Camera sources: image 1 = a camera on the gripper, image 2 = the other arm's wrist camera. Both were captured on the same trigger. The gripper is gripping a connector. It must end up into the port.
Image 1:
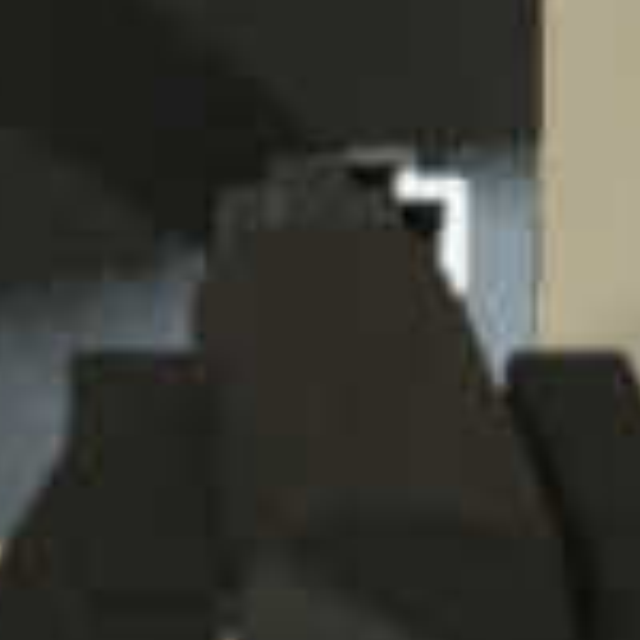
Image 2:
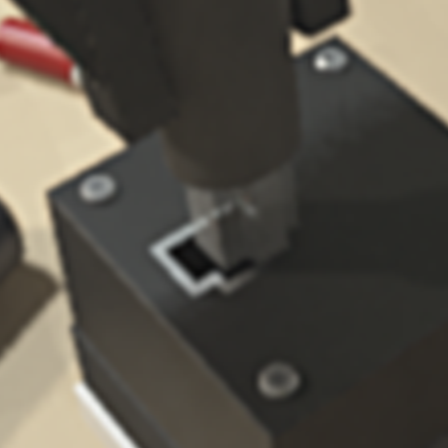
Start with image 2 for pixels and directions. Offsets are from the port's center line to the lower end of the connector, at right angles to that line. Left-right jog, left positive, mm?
3.9 mm

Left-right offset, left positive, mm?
-3.9 mm

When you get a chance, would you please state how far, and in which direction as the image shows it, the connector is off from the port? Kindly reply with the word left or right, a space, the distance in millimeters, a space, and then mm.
right 3.9 mm

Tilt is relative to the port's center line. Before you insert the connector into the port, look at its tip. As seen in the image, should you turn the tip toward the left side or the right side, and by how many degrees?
The left side, 5 degrees

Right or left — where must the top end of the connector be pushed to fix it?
It must be pushed to the right.

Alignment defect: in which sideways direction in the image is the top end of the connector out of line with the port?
Left

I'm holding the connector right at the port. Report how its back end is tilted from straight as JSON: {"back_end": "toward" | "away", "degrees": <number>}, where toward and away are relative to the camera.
{"back_end": "away", "degrees": 3}

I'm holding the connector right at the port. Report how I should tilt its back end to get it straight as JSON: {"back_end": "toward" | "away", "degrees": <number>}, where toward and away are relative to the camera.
{"back_end": "toward", "degrees": 3}

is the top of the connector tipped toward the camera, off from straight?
no

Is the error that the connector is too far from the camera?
Yes

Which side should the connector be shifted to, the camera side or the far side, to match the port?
The camera side, 1.1 mm.

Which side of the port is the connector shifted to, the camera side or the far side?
The far side, 1.1 mm.
